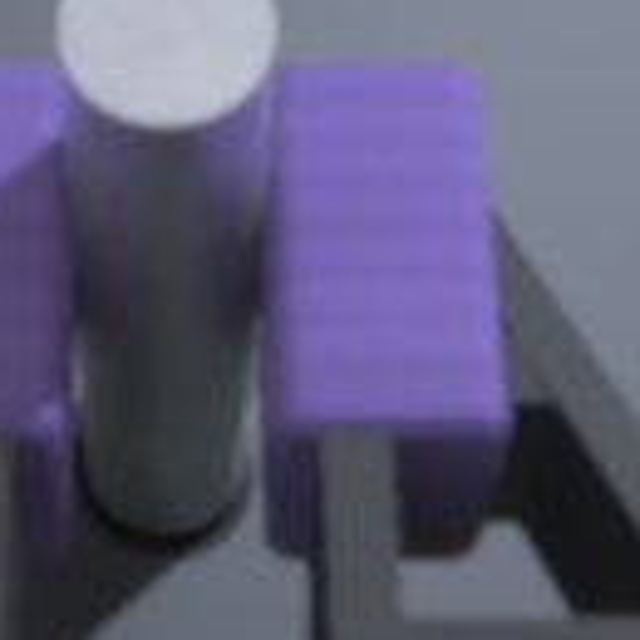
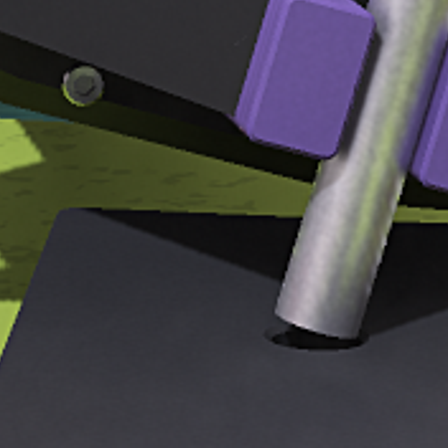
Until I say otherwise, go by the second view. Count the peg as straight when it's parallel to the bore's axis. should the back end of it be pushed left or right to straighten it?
left

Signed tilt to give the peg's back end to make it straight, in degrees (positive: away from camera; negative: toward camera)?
-5°

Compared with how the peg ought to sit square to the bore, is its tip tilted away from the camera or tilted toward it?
Toward it

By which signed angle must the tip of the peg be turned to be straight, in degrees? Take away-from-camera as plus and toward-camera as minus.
+5°
